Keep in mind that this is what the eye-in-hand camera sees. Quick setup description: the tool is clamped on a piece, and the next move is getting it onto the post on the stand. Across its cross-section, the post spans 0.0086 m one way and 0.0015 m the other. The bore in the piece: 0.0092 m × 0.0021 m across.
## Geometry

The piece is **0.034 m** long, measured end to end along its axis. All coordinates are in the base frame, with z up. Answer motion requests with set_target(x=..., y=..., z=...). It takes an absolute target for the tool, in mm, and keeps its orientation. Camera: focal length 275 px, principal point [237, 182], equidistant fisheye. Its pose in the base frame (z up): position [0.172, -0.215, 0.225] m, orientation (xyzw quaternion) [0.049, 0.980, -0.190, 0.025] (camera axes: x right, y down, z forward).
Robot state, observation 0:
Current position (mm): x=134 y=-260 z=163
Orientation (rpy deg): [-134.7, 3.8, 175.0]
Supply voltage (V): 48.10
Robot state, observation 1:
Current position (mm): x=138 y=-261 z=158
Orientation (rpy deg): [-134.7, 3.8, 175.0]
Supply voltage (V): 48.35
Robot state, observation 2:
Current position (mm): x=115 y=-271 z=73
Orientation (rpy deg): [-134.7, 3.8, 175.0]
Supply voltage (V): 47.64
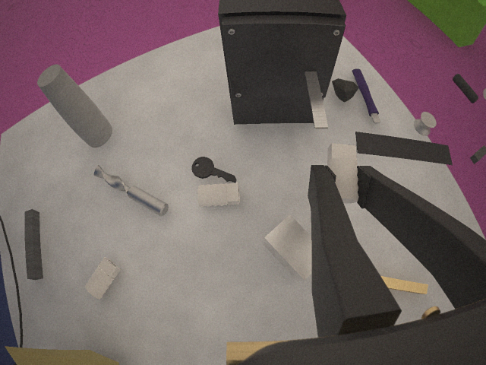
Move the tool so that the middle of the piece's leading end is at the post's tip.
set_target(x=126, y=-284, z=75)
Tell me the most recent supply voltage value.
47.64 V
